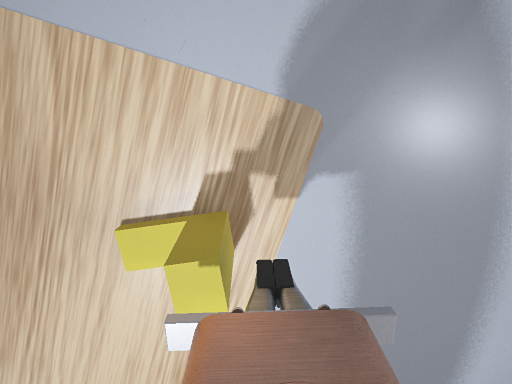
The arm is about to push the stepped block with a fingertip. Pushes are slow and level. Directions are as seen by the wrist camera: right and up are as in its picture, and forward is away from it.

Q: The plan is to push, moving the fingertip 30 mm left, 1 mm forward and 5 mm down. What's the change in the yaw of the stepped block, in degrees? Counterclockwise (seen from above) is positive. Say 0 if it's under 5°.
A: 0

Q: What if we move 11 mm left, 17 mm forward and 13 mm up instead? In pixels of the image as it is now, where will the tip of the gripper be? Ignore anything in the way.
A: [252, 241]

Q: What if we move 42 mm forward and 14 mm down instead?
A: [269, 274]

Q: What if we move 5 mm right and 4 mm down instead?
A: [281, 275]

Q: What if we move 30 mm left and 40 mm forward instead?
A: [225, 254]

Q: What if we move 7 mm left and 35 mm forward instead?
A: [258, 256]

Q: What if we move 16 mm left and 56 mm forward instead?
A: [246, 250]

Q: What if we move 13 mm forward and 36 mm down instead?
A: [271, 325]

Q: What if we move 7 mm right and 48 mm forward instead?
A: [278, 252]
